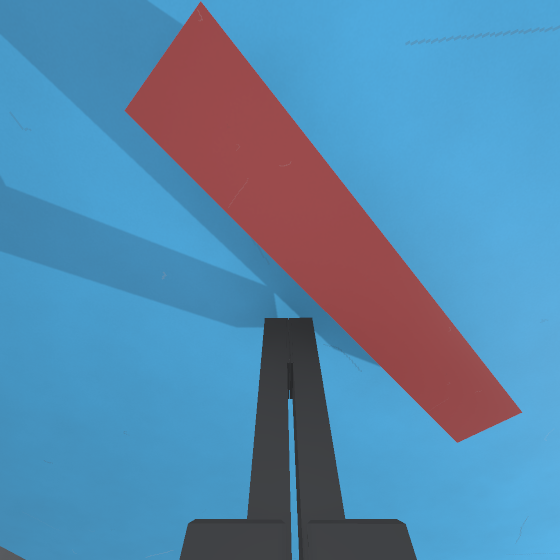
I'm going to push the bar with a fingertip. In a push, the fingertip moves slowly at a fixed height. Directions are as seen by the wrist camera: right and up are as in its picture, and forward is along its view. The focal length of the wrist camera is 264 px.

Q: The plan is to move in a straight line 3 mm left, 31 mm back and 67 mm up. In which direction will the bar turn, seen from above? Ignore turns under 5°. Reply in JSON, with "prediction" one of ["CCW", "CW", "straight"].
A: {"prediction": "CW"}
